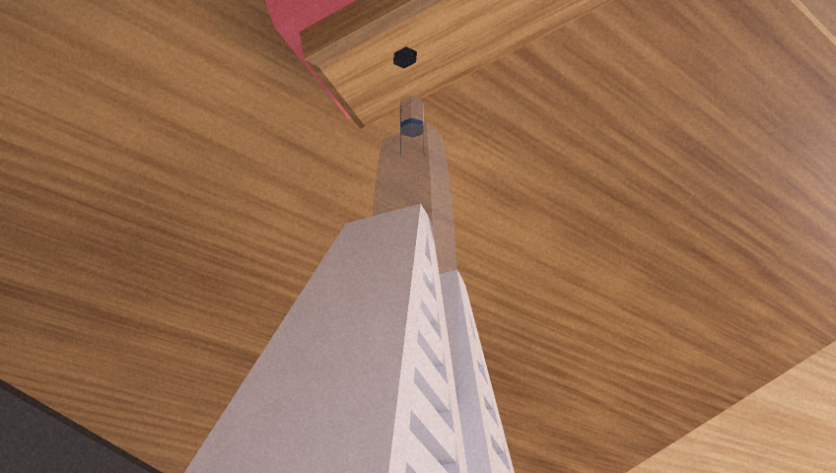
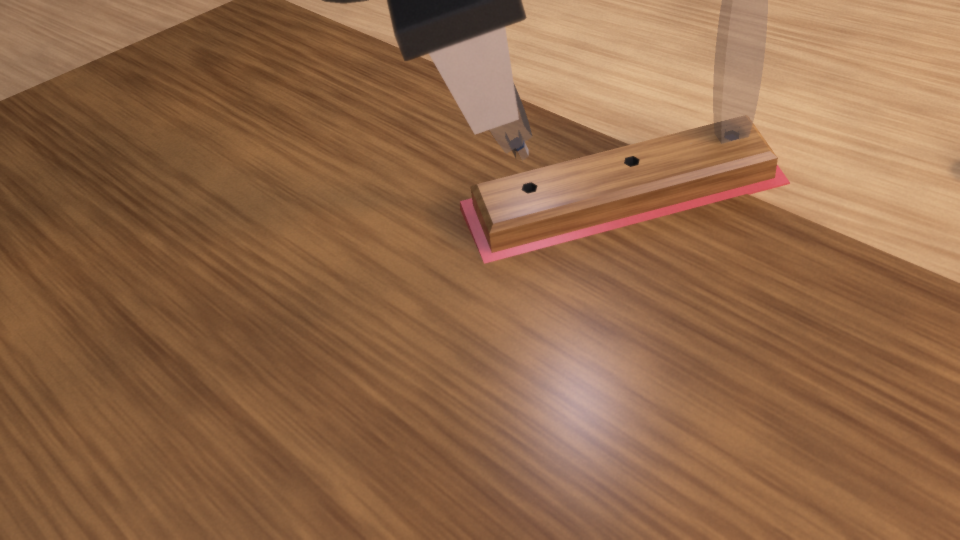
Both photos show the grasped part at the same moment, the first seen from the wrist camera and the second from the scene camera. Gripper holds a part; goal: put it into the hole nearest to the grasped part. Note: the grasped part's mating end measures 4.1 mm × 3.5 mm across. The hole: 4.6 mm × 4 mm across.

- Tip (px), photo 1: (412, 102)
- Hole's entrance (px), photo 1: (405, 57)
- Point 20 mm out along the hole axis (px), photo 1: (431, 140)
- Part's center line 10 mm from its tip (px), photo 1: (412, 157)
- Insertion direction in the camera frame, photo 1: [-0.21, -0.78, 0.59]
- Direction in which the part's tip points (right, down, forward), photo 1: [-0.01, -0.91, 0.42]
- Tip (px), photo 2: (522, 154)
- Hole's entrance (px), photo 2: (529, 187)
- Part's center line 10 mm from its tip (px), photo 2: (511, 131)
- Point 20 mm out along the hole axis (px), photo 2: (524, 131)
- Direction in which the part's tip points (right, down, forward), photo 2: [0.32, 0.50, 0.81]
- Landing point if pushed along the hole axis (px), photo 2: (525, 186)
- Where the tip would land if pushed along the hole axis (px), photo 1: (397, 57)
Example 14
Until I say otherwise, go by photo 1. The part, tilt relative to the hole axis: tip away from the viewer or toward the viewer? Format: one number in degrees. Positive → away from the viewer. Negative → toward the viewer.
-10
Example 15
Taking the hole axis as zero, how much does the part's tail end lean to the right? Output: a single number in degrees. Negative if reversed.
-14
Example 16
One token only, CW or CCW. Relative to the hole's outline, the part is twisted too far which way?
CCW
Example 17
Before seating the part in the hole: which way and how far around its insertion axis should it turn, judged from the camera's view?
clockwise 11°
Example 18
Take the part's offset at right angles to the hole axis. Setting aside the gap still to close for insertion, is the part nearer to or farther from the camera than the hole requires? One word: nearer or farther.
nearer
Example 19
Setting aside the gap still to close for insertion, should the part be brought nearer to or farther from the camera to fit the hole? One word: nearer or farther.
farther
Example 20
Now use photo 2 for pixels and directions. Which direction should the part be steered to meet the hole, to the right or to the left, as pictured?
It should be steered to the right.
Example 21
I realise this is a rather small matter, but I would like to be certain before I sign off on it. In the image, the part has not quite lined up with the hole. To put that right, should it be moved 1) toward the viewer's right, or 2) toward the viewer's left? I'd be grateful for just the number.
1
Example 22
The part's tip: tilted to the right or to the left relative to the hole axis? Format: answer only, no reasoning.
Right
